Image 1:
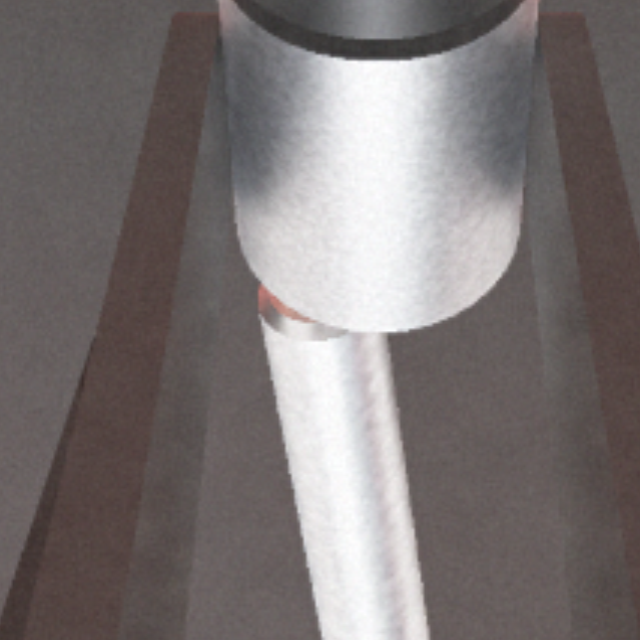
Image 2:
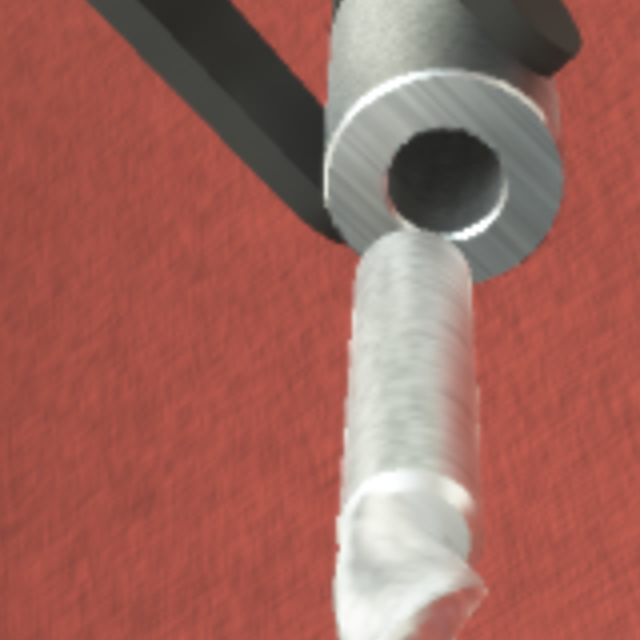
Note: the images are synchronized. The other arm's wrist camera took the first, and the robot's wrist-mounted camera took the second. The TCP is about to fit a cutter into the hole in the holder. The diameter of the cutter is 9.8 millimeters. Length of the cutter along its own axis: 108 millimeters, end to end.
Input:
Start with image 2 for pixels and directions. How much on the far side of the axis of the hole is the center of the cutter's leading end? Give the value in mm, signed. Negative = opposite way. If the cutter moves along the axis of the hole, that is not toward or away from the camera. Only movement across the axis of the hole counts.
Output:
4
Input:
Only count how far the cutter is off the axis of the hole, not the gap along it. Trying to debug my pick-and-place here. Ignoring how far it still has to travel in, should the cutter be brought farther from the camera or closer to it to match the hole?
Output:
Closer
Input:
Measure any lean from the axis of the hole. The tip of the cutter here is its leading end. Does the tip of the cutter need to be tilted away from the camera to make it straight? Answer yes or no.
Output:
no
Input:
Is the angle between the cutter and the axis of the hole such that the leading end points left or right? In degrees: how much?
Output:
0 deg
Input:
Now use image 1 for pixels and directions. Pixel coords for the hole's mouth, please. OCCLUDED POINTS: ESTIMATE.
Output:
[378, 214]
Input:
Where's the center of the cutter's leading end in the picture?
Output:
[317, 284]
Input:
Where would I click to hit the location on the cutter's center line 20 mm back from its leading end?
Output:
[344, 449]
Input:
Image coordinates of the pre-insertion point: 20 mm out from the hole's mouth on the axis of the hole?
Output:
[378, 369]
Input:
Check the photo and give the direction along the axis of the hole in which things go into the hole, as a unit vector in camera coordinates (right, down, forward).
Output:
[0.00, -0.76, -0.65]
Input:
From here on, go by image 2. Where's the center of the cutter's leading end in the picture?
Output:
[413, 280]
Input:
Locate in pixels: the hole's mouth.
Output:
[445, 184]
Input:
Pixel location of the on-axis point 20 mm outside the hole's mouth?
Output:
[449, 300]
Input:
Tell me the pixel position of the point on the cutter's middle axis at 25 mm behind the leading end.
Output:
[412, 399]
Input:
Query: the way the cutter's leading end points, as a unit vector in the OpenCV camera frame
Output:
[-0.01, -0.45, 0.89]
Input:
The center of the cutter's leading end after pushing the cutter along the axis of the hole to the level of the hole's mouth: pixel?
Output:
[412, 224]
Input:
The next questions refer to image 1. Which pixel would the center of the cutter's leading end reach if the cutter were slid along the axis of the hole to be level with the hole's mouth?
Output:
[314, 205]
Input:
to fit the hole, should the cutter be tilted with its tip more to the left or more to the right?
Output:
right
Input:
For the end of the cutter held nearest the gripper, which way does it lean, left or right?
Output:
right
